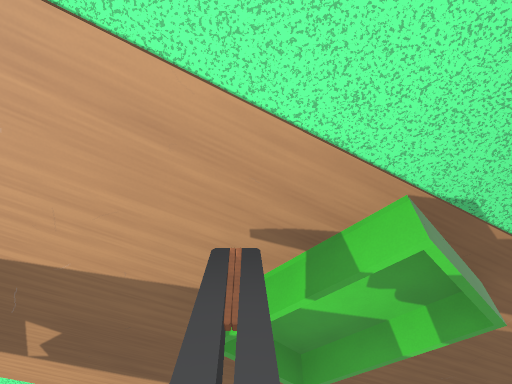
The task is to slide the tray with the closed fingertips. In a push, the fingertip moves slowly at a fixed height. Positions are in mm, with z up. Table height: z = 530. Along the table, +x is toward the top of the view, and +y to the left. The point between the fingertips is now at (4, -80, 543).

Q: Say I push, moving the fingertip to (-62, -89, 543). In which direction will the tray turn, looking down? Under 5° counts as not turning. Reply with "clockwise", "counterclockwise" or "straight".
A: counterclockwise
